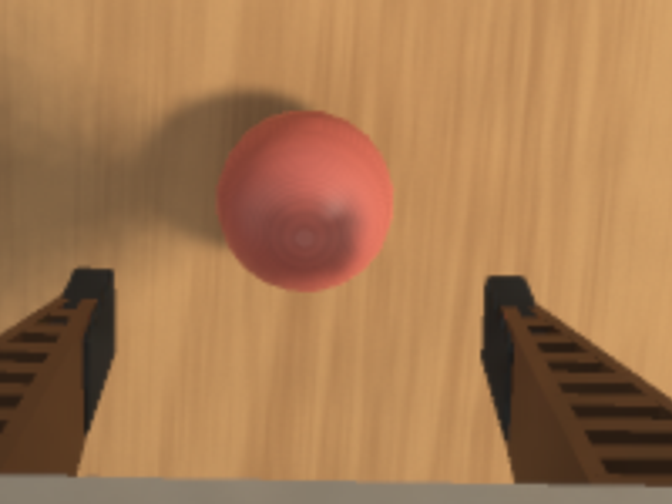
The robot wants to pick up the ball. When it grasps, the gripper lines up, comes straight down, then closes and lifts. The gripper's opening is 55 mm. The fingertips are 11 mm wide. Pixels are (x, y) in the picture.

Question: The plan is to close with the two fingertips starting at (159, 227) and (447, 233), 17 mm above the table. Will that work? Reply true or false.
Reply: true
